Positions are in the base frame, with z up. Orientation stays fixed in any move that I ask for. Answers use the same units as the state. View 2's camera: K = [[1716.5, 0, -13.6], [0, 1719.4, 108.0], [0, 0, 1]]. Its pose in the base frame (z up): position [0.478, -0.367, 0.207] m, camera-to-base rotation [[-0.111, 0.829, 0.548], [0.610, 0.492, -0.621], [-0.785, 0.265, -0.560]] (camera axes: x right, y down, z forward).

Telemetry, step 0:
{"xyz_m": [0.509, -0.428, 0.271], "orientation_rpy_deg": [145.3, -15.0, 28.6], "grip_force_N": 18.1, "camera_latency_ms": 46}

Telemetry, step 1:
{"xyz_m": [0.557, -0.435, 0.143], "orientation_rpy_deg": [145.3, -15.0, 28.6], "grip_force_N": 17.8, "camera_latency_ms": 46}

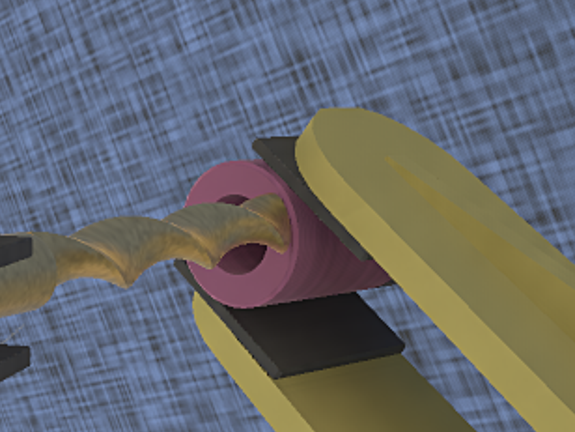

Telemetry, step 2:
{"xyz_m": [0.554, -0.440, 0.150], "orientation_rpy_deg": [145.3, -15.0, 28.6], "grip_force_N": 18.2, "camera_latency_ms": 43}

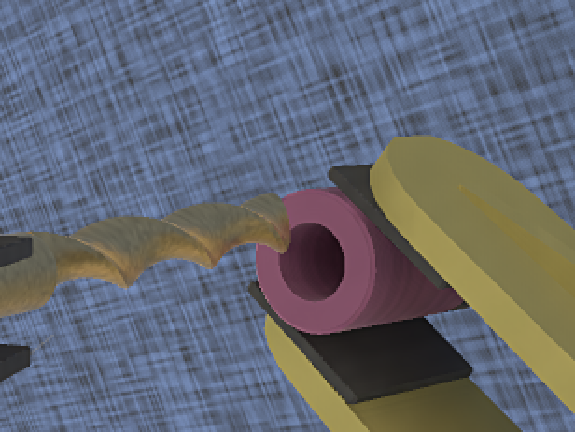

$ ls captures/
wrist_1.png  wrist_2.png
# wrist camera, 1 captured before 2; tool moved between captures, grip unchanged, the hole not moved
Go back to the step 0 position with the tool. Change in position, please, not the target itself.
[-0.045, 0.012, 0.121]
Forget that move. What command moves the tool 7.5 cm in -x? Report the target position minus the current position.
[-0.075, 0.000, 0.000]
